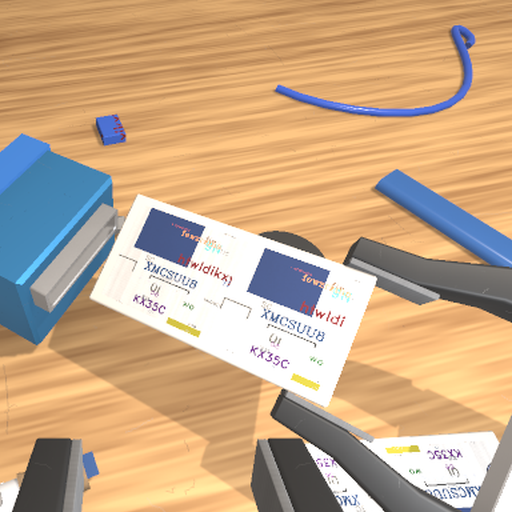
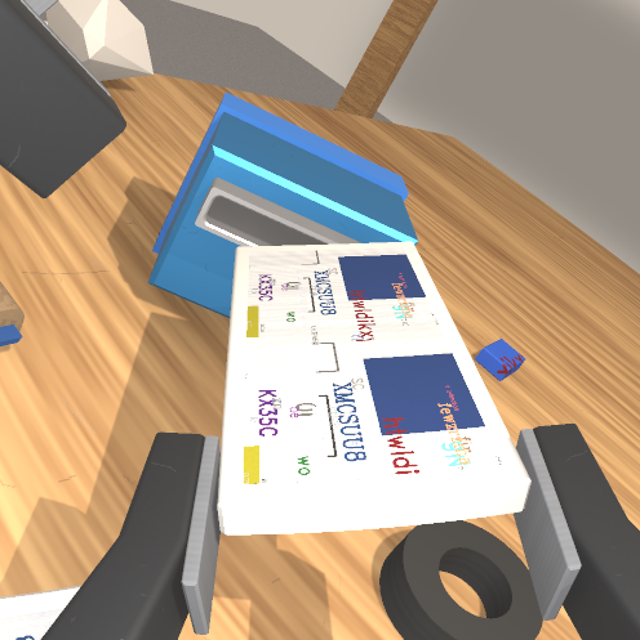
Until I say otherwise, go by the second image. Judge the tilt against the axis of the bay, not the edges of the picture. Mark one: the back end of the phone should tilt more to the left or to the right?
left

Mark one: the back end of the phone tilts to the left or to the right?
right

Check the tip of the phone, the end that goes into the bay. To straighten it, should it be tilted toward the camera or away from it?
Toward the camera

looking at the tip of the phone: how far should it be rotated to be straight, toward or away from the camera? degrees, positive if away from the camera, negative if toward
-2.8°

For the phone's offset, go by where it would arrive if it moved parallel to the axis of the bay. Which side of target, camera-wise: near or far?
Near.

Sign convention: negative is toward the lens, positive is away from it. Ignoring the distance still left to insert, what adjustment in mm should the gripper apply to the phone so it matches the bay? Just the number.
1.3

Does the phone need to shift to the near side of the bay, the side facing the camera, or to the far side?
far

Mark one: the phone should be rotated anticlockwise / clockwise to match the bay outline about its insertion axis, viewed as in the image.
clockwise

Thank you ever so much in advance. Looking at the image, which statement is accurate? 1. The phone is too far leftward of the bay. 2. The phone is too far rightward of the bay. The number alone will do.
2

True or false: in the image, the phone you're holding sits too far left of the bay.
False
